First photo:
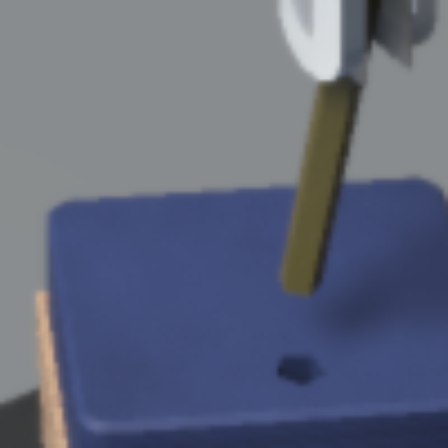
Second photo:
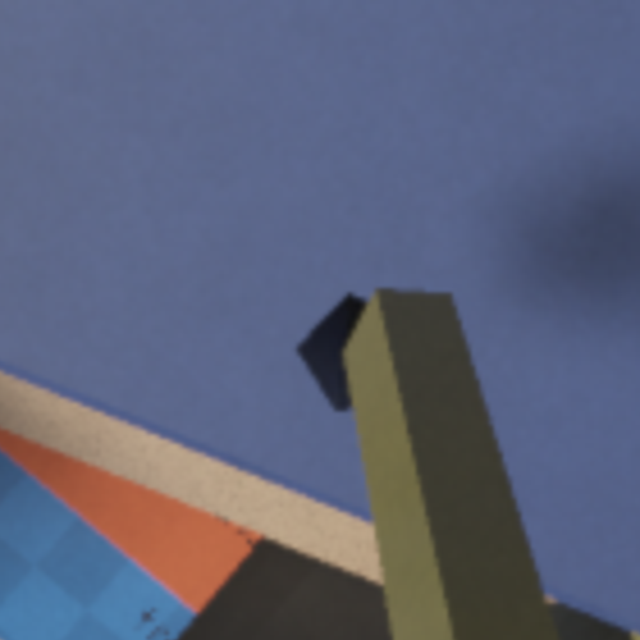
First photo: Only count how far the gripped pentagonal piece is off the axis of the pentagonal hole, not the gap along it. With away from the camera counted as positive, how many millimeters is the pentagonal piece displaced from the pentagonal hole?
7.4 mm
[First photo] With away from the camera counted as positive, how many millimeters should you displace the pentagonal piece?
-7.4 mm
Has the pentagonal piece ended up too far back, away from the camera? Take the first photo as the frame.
Yes
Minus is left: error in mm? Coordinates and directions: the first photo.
-1.1 mm
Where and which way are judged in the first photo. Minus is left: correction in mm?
1.1 mm
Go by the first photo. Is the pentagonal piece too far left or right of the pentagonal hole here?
left
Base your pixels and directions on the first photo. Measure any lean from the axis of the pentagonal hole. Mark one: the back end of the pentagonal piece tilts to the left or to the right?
right
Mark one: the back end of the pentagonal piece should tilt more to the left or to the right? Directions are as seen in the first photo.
left
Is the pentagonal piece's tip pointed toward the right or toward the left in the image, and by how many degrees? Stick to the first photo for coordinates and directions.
Toward the left, 7°
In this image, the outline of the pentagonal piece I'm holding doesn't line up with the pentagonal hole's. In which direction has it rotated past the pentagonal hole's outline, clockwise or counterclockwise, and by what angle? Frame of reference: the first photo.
Counterclockwise, 18°.
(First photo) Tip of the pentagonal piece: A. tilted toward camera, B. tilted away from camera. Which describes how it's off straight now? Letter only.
A
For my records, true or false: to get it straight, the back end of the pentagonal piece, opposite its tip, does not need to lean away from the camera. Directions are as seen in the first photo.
True
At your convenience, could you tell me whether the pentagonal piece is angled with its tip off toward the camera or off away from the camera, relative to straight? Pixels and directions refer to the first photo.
Toward
